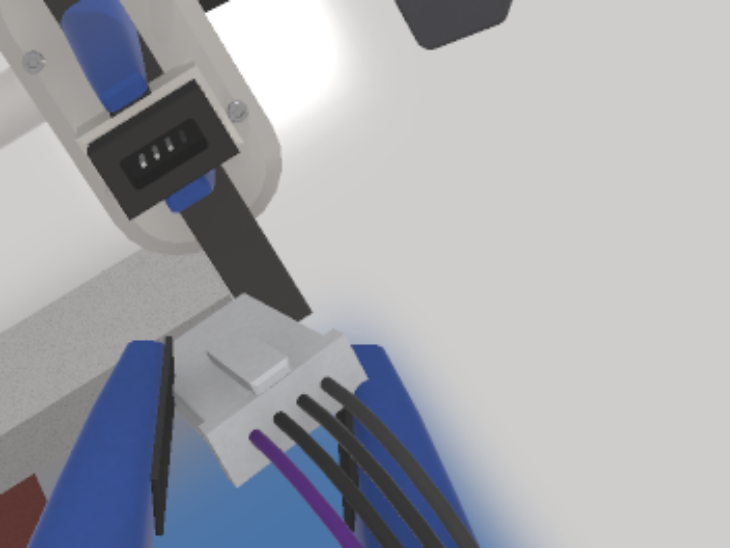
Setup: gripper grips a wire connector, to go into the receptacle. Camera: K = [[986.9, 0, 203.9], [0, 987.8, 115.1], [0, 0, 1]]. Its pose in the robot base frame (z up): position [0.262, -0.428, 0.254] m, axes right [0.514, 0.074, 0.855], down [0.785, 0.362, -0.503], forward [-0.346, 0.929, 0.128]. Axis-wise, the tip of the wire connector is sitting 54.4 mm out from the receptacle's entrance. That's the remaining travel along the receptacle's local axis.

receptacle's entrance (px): [164, 154]
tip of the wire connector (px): [204, 345]
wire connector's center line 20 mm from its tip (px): [285, 405]
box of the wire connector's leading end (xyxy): [141, 291, 265, 401]
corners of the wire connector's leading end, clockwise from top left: [141, 361], [244, 291], [265, 329], [164, 401]
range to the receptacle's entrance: 15.5 cm
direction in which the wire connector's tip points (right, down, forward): [-0.34, -0.04, 0.94]
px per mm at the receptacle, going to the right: 6.4
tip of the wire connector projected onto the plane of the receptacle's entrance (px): [169, 211]
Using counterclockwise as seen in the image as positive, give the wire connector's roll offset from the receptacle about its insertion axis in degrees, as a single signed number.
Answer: -3
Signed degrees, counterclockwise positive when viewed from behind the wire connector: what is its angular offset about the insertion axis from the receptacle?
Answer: -3
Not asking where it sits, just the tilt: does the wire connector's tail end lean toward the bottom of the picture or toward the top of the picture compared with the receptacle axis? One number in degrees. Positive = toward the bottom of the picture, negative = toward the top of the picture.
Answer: -7
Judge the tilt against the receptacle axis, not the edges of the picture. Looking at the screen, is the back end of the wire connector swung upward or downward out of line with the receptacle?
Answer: upward
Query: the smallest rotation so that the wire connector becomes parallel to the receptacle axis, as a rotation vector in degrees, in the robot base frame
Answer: [13, 8, -1]
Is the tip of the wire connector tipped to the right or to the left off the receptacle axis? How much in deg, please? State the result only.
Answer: left, 14°
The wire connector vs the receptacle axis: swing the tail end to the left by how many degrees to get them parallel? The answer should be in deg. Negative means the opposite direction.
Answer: 14
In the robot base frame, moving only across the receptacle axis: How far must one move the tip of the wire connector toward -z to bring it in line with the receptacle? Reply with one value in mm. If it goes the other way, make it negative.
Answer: -3.7
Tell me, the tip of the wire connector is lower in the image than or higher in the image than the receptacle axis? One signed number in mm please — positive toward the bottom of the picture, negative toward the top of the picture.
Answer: 9.3
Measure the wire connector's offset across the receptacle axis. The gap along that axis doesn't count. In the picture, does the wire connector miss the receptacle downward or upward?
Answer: It misses downward in the picture.
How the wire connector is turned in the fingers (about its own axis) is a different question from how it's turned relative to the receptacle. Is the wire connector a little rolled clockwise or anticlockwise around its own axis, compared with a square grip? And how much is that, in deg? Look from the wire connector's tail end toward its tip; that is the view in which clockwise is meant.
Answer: anticlockwise, 30°
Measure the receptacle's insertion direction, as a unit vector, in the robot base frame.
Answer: [-0.52, 0.85, 0.12]
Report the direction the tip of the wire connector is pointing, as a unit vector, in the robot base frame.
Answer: [-0.53, 0.83, -0.16]
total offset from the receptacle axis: 9.3 mm
